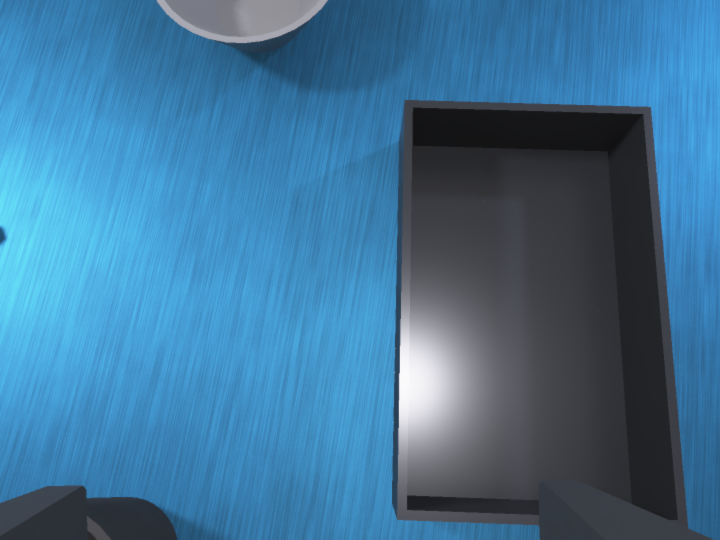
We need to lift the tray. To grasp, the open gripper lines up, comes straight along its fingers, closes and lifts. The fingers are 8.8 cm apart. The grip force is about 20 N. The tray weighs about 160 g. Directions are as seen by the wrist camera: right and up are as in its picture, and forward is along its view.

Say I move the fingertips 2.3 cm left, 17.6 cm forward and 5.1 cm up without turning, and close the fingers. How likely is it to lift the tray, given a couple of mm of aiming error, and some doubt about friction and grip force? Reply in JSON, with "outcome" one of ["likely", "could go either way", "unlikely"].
{"outcome": "unlikely"}
